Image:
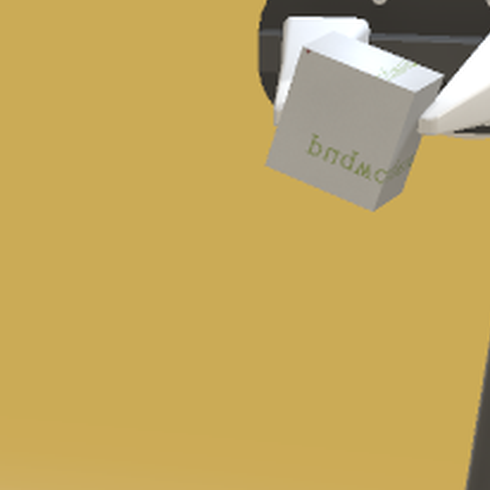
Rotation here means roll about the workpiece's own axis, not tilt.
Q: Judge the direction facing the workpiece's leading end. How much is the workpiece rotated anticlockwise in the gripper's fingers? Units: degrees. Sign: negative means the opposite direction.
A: -17

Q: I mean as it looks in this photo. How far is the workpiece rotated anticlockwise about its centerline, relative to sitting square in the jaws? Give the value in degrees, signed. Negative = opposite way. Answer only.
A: -17

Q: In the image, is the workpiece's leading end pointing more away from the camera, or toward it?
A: Toward

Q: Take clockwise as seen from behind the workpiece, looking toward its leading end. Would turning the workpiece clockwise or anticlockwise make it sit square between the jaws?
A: Clockwise

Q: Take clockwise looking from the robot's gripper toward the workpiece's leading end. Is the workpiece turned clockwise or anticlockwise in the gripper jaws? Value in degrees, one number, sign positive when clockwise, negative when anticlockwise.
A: -17
